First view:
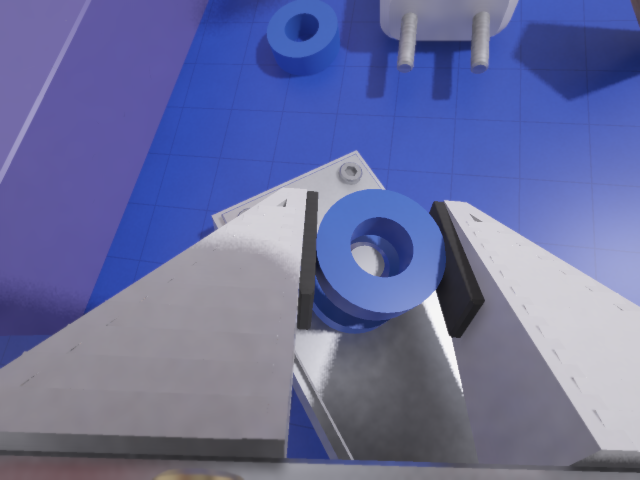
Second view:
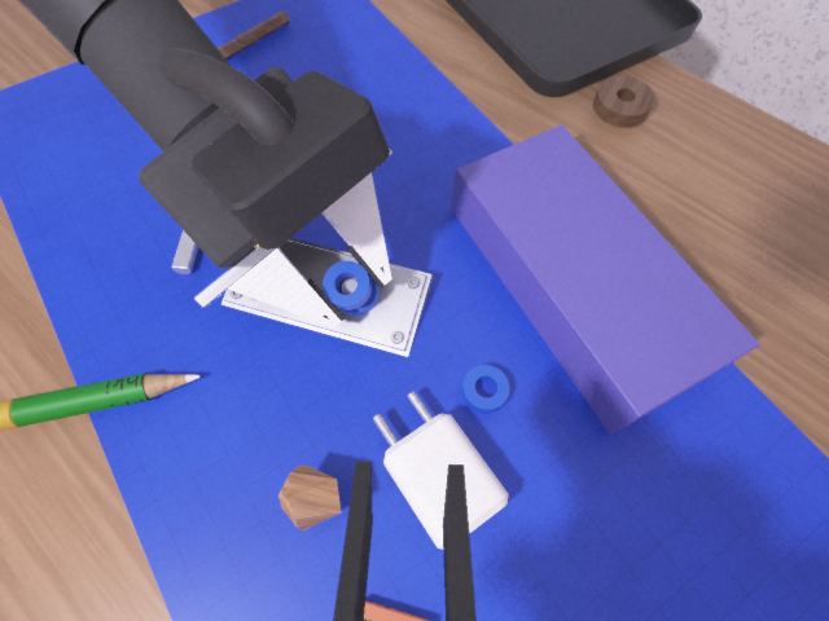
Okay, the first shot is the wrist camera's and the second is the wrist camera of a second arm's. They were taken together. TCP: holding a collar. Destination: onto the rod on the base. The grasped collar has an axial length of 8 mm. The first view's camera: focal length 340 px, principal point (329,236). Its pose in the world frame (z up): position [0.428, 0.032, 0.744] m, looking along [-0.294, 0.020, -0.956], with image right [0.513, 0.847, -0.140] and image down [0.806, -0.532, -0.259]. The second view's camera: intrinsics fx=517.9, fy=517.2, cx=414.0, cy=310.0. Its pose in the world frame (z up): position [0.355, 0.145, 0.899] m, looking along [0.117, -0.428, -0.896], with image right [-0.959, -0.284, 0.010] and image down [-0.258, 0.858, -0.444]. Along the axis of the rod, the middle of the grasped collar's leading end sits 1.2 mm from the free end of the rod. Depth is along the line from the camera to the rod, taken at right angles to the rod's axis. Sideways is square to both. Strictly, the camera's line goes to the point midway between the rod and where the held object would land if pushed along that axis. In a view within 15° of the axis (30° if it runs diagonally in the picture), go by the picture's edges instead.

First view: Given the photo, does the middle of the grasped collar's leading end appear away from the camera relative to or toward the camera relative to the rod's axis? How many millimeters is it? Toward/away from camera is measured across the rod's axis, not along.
away, 0.5 mm
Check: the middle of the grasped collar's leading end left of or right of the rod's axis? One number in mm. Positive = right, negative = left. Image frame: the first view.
0.7
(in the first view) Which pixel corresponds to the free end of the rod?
(365,263)
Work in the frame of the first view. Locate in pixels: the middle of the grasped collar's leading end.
(371,261)
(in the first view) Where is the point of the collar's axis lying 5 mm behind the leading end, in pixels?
(378,252)
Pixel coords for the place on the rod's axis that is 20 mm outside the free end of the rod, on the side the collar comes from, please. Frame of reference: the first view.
(393,216)
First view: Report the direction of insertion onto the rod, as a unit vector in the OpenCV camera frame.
[-0.09, 0.39, 0.92]
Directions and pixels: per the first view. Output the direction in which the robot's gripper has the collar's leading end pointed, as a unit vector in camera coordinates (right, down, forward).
[-0.11, 0.39, 0.92]
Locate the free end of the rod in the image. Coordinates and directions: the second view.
(351,286)
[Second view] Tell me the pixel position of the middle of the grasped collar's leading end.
(349,287)
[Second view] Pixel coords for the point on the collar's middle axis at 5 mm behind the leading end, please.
(347,285)
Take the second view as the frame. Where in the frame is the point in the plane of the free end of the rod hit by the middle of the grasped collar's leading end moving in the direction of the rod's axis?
(349,288)
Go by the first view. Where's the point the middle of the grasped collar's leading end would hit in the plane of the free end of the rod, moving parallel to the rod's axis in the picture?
(370,263)
